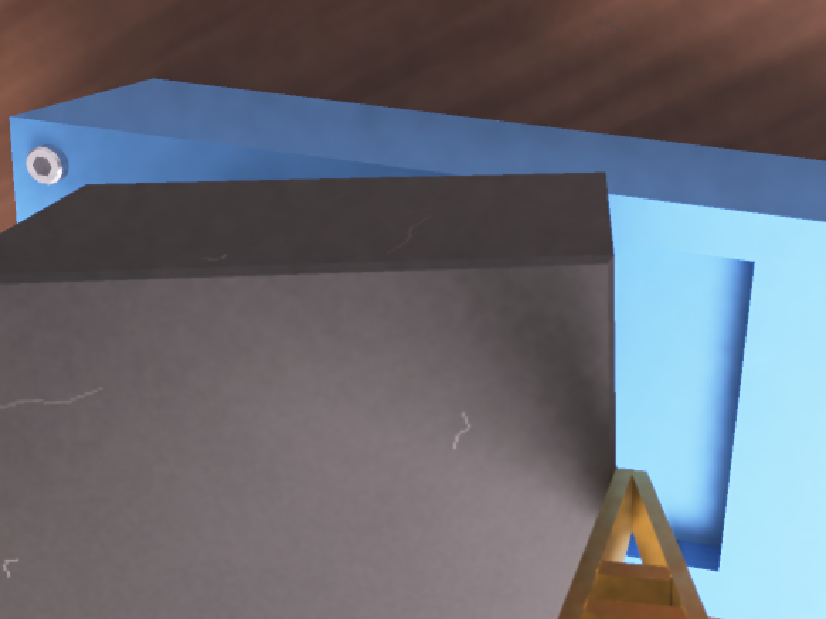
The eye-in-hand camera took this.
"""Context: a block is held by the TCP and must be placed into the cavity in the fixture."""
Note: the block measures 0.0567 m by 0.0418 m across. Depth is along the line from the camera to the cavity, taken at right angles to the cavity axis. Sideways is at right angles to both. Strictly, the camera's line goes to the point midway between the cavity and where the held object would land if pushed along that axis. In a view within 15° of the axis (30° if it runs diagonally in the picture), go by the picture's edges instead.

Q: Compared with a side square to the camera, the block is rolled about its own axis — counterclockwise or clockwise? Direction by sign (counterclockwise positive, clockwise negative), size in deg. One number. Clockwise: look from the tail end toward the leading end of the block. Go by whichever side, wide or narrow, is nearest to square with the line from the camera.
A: 27
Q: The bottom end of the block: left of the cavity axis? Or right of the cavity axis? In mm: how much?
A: Left, 16.9 mm
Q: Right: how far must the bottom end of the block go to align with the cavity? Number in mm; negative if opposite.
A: 16.9
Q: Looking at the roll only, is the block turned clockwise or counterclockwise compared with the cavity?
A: Counterclockwise
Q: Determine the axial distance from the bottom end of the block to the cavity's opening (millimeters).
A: 8.4 mm
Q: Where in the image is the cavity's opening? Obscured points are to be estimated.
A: (510, 388)
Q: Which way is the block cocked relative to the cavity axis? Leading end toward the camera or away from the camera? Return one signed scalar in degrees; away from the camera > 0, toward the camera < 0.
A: 8
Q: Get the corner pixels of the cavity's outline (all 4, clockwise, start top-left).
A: (295, 199), (755, 261), (718, 571), (295, 499)
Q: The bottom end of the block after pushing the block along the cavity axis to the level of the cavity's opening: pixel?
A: (396, 317)
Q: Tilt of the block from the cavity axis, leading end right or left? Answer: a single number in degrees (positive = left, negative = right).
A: 11
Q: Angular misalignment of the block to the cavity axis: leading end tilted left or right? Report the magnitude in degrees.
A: Left, 11°
